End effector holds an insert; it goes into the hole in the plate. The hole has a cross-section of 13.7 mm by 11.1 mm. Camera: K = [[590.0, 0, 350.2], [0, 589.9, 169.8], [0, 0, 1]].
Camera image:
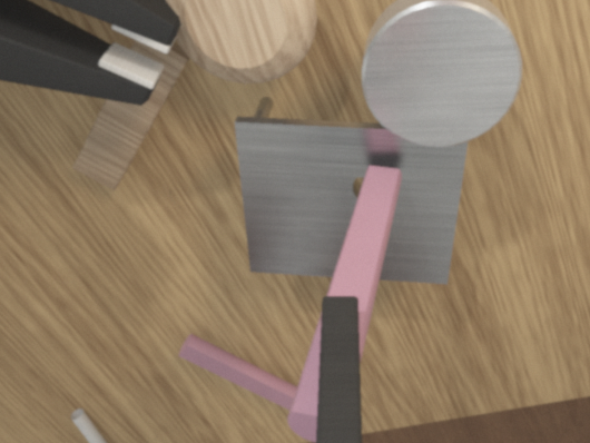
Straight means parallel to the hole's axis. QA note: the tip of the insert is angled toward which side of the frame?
Right

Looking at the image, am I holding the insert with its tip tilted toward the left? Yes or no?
No

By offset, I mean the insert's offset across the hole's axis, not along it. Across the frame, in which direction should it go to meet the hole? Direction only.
left

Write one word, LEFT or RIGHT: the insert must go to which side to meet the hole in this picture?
LEFT

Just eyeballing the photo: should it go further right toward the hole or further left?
It should go further left.

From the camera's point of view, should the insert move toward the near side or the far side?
Toward the far side.

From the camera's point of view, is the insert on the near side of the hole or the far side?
The near side.

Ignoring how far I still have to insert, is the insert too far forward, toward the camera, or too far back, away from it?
It's too far forward.
